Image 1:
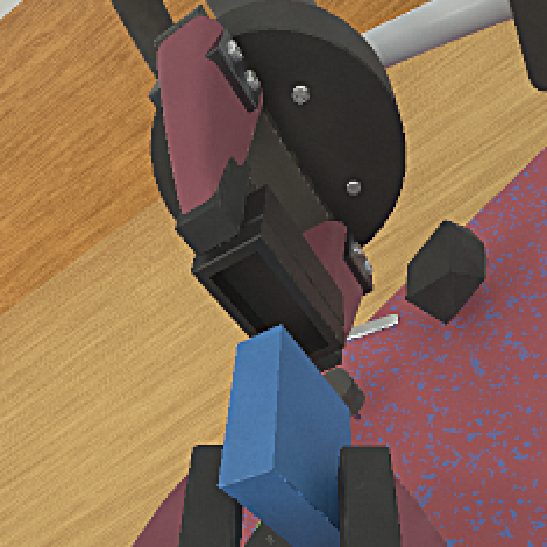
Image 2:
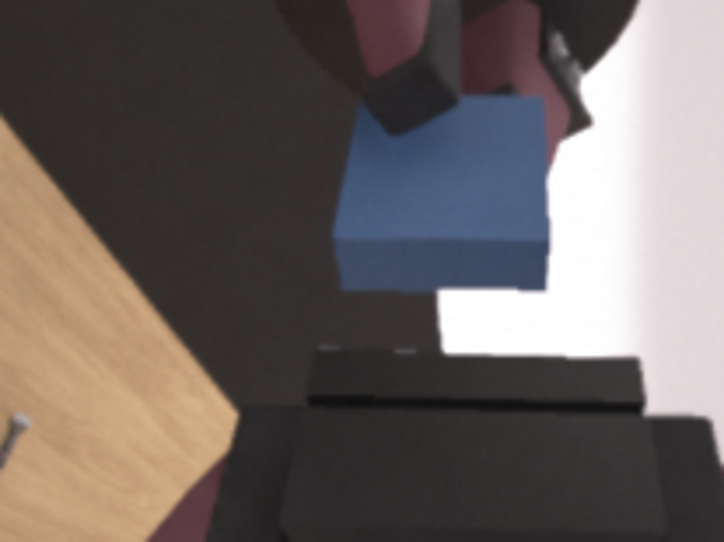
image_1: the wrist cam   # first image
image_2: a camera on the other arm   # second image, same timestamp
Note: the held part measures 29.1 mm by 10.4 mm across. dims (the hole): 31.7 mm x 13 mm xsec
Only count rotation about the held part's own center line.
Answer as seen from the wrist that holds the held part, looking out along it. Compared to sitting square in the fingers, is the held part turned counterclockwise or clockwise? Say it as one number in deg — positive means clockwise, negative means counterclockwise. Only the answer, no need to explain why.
-31.5

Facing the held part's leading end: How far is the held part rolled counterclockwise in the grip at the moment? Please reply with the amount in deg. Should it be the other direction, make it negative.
-31.5
